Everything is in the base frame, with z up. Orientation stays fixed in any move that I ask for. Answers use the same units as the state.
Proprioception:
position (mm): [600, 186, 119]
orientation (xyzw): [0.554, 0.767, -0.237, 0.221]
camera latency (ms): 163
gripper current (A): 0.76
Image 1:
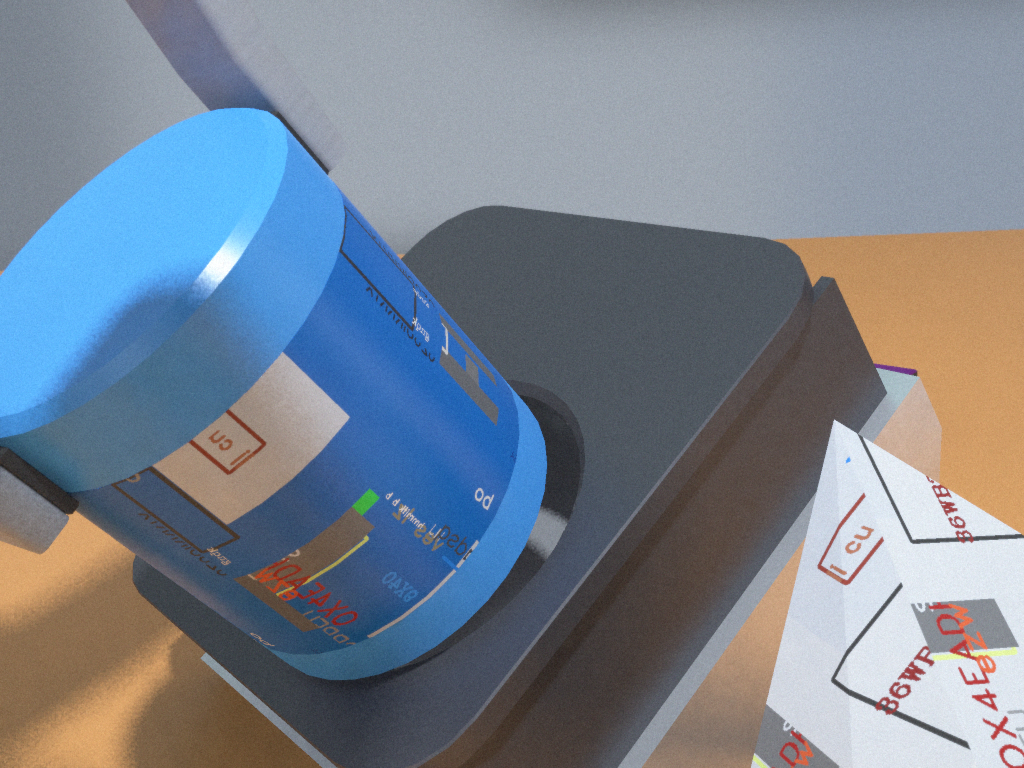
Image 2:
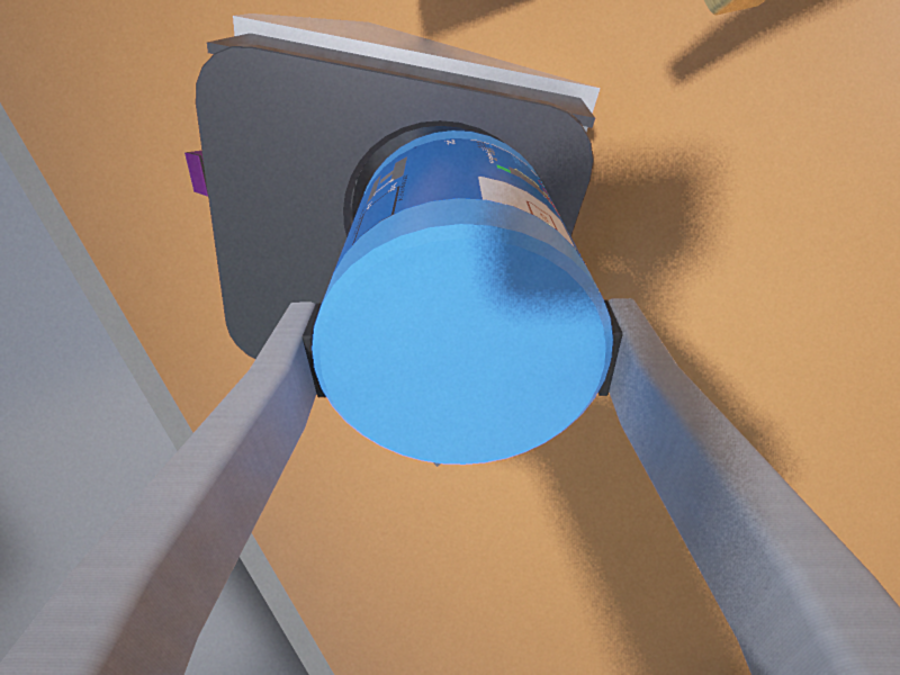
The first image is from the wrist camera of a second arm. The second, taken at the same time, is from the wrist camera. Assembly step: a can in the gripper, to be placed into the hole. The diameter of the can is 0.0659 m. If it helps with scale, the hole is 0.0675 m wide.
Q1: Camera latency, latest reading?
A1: 163 ms

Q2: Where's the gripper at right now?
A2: [600, 186, 119]
